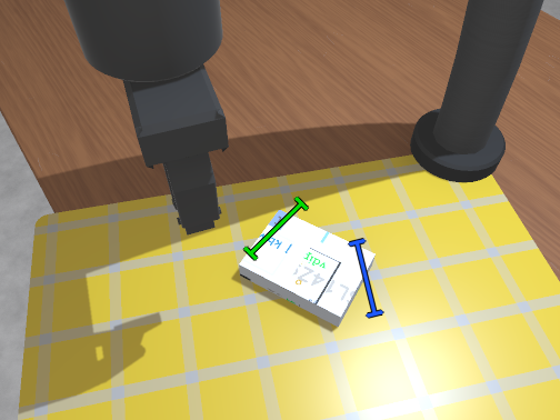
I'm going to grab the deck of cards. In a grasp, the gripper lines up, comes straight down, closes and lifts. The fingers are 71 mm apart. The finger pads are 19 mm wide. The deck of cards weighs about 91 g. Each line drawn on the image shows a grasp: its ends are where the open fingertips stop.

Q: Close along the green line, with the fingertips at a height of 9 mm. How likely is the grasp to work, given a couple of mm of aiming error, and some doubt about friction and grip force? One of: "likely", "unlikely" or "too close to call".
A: unlikely
